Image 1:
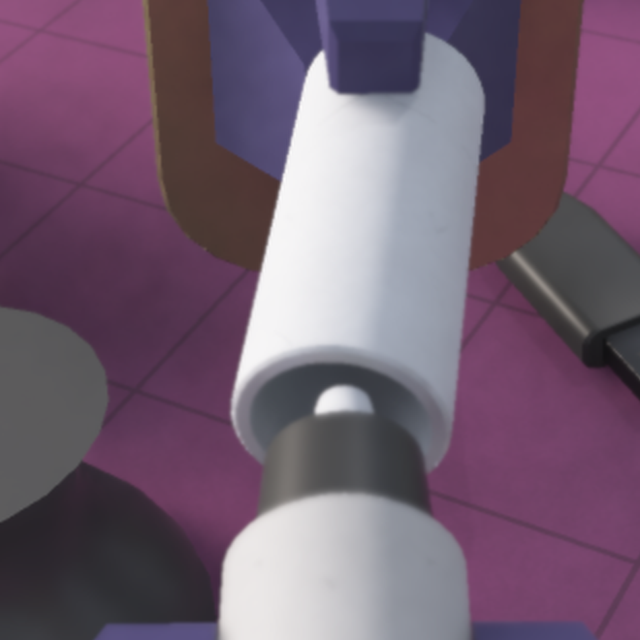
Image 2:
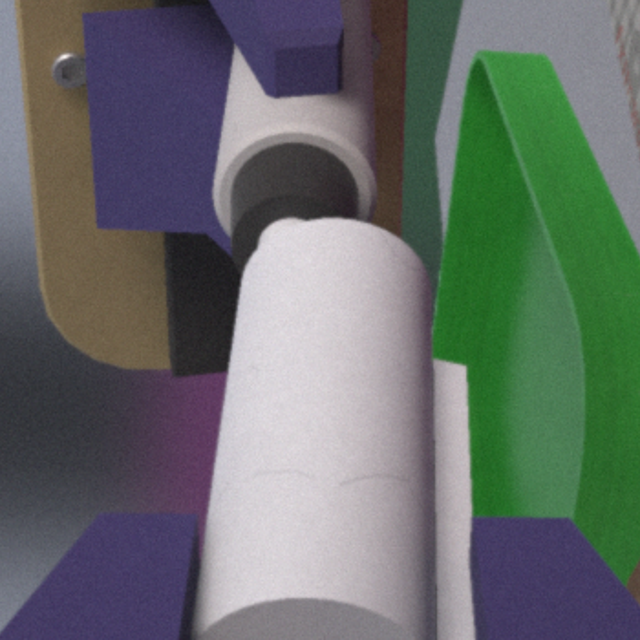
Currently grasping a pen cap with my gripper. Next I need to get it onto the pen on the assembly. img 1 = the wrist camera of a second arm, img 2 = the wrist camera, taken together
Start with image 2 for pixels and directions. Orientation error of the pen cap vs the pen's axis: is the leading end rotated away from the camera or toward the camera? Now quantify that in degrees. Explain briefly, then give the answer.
If it were straight, the pen cap would be seen about 33° from end-on
It's seen about 40° from end-on
Its rear end leans 40 - 33 = 7° away from the camera, so its leading end points toward the camera
Answer: 7° toward

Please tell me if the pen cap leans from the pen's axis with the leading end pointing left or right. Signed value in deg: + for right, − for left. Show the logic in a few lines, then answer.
Leading end at (336, 292)
30 mm back along its center line: (315, 601)
If it were straight, that would be at (333, 558)
The difference has a component of 16.2 px left
At about 16.22 px/mm, that's 16.2 / 16.22 = 1.0 mm
Its rear end leans asin(1.0 / 30) = 2° that way, so its leading end points right
Answer: 2

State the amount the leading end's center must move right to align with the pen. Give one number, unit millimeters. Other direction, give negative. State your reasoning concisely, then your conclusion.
Leading end at (336, 292), pen at (290, 283)
Gap along the axis ≈ 1.6 mm
Pushed straight on, it lands at (336, 281)
Its miss has a component of 46.3 px right
Scale that way ≈ 12.66 px/mm
Offset = 46.3 / 12.66 = 3.7 mm
Answer: -3.7

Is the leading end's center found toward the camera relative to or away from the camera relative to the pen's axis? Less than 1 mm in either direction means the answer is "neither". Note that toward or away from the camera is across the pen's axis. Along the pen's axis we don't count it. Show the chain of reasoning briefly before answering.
Image 2: leading end at (336, 292), pen at (290, 283)
Image 1: leading end at (340, 426), pen at (344, 404)
Let g be the gap along the axis, d the offset away from image 2's camera, and s the offset to the right in image 2
s ≈ 3.7 mm
In image 2 it looks 0.5 mm out along the axis: 0.54 g + 0.84 d - 0.02 s = 0.5
In image 1 it looks -1.4 mm out along the axis: 0.71 g + 0.02 d - 0.7 s = -1.4
Solving: g = 1.7 mm, d = -0.4 mm
Answer: neither
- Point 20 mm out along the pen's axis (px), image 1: (343, 210)
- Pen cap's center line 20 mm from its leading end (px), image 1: (372, 228)
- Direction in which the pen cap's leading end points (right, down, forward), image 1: [-0.11, 0.64, -0.76]
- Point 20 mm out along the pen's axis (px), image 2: (280, 442)
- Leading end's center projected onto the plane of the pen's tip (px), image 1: (340, 444)
